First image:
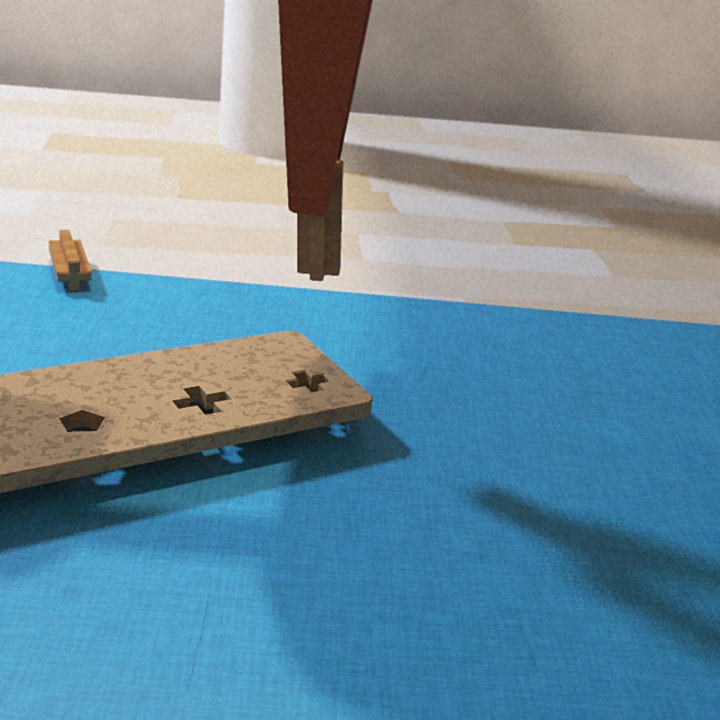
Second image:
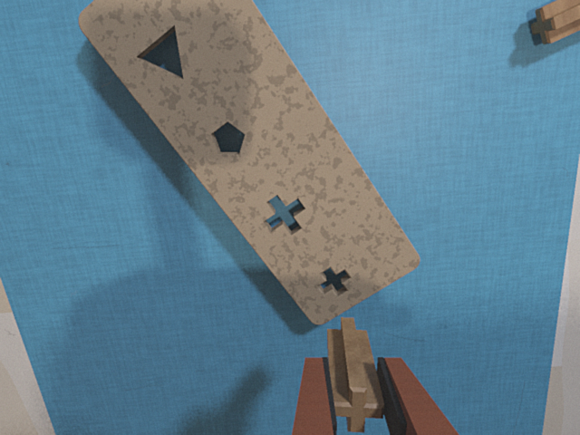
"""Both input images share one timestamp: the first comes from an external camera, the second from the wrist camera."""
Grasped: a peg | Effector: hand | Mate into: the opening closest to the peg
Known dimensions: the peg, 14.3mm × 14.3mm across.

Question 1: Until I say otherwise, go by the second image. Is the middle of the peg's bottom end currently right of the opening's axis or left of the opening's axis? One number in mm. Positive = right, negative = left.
0
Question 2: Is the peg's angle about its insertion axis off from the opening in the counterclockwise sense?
No.
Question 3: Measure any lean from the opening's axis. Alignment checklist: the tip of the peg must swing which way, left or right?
left
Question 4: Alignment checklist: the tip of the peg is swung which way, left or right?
right
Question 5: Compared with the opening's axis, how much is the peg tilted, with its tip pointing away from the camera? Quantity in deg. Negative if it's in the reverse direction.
4
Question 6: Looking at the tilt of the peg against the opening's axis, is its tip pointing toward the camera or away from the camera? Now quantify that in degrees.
Away, 4°
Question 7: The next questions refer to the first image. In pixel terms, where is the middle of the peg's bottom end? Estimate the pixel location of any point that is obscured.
[318, 272]
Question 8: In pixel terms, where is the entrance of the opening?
[308, 380]
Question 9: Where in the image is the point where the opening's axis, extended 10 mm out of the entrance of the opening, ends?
[311, 355]
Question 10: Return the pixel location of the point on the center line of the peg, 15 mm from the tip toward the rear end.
[319, 231]
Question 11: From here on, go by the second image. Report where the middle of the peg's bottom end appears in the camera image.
[346, 334]
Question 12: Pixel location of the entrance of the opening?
[334, 282]
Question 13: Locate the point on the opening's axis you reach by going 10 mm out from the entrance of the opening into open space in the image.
[336, 292]
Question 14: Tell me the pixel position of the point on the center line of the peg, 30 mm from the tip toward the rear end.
[354, 388]
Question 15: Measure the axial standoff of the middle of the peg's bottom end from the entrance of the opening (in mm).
41 mm
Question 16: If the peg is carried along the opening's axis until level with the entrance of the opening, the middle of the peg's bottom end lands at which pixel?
[334, 282]
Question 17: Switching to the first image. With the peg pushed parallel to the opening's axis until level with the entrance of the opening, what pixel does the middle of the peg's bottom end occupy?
[308, 380]
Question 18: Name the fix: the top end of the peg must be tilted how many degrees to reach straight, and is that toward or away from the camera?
4 degrees away from the camera
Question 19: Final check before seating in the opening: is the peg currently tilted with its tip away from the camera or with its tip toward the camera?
It is tilted with its tip 4° away from the camera.
